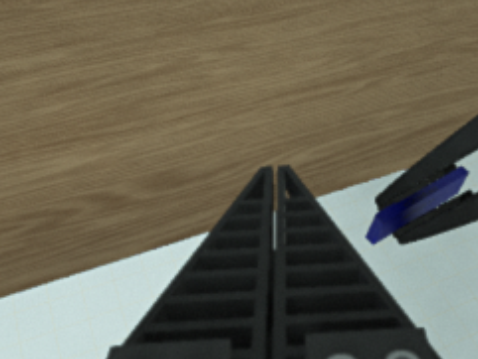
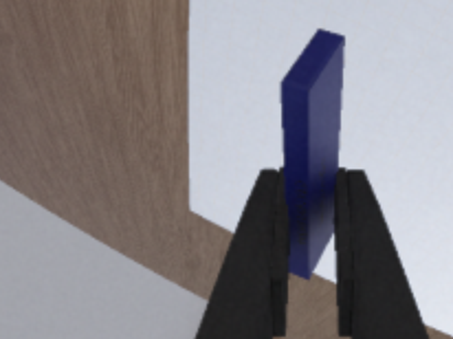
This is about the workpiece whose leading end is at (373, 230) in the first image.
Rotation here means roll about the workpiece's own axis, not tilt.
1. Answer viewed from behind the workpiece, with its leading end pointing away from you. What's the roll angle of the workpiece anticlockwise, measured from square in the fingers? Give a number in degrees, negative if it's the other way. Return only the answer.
-24
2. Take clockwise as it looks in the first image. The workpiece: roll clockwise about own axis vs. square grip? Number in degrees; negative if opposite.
-24
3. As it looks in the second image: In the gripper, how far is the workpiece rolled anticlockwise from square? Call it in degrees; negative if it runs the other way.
-24
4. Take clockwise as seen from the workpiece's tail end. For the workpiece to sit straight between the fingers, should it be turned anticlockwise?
Yes
